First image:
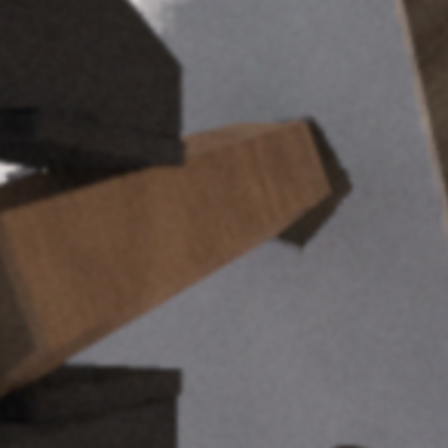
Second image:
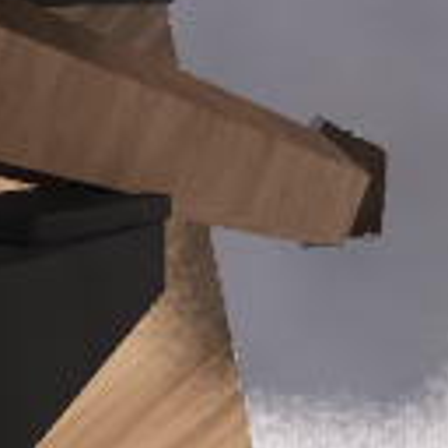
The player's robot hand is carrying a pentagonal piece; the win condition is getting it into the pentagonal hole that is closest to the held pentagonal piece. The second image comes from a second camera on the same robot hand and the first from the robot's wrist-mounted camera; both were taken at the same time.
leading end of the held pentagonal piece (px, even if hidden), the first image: (273, 173)
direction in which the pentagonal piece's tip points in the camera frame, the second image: [0.45, 0.22, 0.86]
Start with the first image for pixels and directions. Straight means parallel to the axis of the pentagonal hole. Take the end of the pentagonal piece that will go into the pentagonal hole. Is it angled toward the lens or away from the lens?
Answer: Away from the lens
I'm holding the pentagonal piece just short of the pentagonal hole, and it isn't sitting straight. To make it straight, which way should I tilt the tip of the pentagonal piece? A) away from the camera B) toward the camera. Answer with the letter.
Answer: B
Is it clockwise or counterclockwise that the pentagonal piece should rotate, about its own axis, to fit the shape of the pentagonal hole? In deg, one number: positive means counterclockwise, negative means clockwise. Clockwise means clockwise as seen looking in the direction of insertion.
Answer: 13.5
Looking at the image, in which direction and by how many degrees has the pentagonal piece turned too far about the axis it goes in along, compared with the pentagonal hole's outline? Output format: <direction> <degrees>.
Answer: clockwise 13.5
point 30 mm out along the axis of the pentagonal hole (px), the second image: (241, 200)
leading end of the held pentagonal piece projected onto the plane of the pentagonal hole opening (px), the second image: (329, 191)
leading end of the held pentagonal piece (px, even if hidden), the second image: (317, 193)
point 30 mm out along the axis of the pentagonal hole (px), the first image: (201, 163)
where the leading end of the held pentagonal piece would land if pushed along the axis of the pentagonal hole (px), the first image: (284, 175)
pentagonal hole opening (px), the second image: (329, 185)
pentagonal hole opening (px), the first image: (284, 181)
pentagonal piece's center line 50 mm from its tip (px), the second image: (121, 129)
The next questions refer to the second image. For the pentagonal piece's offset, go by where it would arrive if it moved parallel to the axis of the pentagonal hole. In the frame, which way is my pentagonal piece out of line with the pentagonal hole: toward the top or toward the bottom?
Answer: bottom
